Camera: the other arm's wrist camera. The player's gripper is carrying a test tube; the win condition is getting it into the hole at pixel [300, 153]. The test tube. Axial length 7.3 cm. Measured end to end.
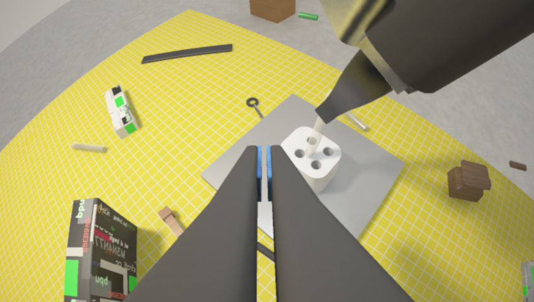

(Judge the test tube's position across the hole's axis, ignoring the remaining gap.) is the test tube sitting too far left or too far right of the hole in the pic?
too far right

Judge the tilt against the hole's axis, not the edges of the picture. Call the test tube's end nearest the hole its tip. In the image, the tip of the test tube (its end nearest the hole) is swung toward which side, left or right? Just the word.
left

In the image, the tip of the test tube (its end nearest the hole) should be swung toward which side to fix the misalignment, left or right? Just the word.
right

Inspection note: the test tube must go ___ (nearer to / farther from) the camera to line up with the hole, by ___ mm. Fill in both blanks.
Farther from, 4 mm

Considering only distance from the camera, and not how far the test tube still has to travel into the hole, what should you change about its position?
Move it farther from the camera

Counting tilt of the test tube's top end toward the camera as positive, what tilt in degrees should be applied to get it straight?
7°
